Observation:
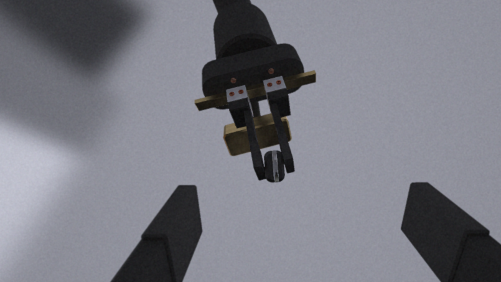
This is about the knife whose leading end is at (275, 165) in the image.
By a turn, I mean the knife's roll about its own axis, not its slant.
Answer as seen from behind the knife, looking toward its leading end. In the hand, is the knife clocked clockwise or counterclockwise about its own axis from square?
Counterclockwise

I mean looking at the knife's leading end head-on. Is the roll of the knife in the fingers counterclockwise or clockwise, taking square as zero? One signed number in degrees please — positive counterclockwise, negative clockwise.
-9
